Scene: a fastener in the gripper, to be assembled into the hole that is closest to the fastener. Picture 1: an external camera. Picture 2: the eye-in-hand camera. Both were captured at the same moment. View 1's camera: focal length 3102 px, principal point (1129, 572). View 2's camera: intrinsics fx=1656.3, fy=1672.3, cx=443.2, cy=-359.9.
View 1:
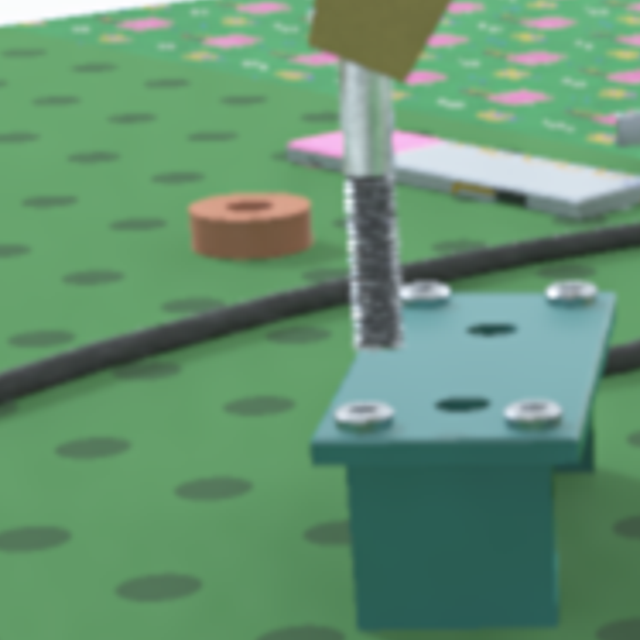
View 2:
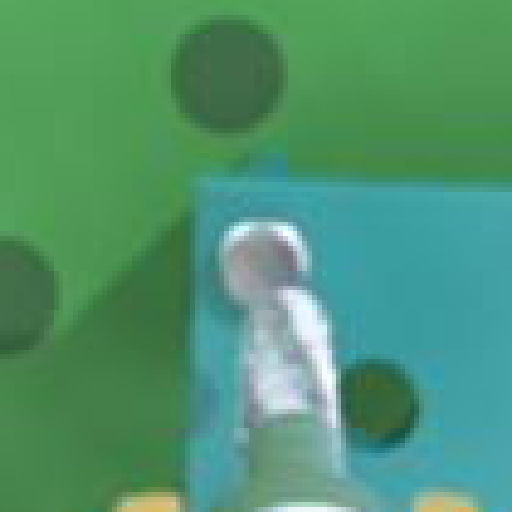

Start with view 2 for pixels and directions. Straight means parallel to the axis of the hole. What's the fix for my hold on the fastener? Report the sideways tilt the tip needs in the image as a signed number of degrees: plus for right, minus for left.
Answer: 6°
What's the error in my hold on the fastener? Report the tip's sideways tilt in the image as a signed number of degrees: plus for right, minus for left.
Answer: -6°
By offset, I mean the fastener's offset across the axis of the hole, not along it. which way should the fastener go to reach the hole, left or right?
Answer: right
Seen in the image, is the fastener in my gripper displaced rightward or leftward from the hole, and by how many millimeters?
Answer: Leftward, 7.2 mm
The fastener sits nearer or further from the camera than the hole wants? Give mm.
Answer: Nearer, 7.5 mm.
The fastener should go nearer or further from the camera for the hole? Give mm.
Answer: Further, 7.5 mm.
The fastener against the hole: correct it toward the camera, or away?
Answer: away
